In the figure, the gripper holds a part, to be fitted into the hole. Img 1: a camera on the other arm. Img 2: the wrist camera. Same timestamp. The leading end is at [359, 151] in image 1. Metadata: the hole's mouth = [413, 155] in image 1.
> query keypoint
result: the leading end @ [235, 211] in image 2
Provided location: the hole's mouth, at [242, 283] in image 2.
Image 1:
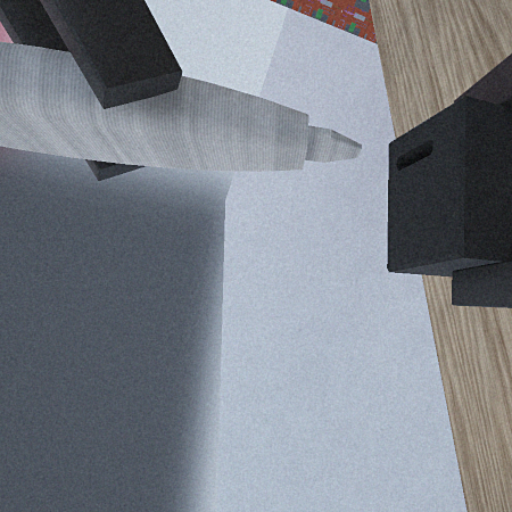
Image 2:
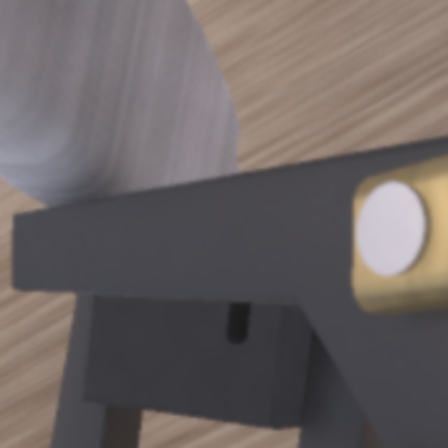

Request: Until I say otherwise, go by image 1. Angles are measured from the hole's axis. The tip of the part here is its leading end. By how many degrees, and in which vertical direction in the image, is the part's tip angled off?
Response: 3° up

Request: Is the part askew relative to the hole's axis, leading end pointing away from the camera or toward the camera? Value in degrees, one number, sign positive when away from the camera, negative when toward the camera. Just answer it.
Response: -14

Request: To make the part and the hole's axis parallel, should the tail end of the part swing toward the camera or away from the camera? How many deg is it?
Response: 14° toward

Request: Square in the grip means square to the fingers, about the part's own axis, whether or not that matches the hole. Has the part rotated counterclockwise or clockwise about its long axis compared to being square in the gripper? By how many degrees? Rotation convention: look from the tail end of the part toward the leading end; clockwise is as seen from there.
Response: 4° clockwise

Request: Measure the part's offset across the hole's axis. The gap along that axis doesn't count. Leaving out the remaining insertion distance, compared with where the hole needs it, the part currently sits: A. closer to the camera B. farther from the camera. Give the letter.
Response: B

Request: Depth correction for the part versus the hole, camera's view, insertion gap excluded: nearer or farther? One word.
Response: nearer

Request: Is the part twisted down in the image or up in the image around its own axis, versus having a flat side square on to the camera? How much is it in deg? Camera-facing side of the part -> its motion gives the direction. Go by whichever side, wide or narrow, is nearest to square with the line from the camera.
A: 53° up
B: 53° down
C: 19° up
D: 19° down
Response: C
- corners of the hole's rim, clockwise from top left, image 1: [397, 157], [432, 138], [432, 153], [396, 171]
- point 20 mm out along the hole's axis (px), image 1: [296, 132]
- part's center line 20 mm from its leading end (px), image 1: [235, 133]
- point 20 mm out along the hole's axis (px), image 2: [158, 273]
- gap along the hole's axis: 0.69 cm
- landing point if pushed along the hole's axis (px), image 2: [261, 217]
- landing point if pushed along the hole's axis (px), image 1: [395, 158]
